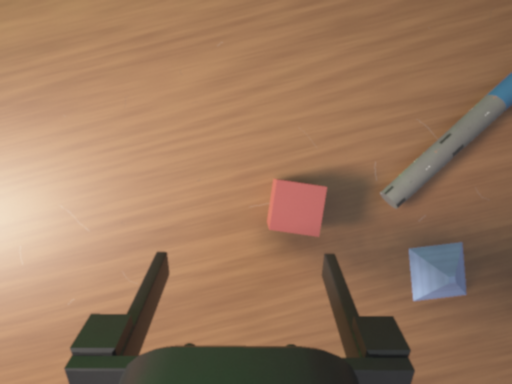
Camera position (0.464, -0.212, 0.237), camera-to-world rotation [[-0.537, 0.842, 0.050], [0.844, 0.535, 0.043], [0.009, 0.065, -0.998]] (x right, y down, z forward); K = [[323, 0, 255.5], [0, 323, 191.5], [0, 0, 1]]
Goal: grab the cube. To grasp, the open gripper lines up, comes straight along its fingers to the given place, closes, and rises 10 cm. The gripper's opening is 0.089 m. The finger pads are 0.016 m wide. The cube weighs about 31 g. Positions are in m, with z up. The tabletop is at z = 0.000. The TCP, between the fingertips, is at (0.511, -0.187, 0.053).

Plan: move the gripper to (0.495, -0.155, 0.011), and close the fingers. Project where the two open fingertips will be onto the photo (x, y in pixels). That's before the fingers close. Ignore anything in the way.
(234, 250) and (359, 252)

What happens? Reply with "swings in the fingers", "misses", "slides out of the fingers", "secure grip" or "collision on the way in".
misses

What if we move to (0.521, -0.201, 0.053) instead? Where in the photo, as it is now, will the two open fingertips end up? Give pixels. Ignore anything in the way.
(140, 262) and (293, 264)
